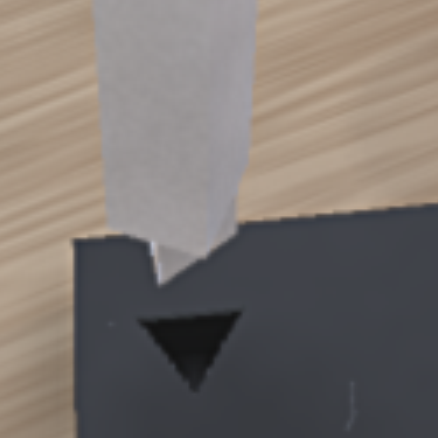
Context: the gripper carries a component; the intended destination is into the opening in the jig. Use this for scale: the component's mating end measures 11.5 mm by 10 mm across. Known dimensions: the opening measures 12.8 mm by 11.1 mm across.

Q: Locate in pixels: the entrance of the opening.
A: (191,339)

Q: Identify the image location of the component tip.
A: (179,243)

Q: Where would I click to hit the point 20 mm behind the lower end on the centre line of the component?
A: (179,131)

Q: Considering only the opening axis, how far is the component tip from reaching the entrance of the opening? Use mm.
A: 18 mm

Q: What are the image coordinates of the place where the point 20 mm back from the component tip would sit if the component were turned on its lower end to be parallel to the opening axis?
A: (161,130)

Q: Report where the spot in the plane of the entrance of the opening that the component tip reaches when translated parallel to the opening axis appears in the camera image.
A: (192,327)

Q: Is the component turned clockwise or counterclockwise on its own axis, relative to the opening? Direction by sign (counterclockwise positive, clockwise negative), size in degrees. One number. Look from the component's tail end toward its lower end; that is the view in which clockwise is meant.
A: -23

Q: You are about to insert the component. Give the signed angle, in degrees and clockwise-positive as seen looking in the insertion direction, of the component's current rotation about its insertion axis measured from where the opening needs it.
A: +23°

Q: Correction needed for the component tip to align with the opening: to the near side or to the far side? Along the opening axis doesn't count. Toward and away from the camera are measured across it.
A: near side

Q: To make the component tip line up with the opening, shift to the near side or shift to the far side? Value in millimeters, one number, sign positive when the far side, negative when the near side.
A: -2

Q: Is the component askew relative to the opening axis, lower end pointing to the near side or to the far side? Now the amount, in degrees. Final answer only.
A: 1 deg to the far side

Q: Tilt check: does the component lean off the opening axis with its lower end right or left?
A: left

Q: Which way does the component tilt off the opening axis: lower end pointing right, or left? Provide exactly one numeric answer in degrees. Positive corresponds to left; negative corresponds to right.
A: 5

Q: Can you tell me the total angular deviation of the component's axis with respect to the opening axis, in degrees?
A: 5

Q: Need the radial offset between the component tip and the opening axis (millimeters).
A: 2
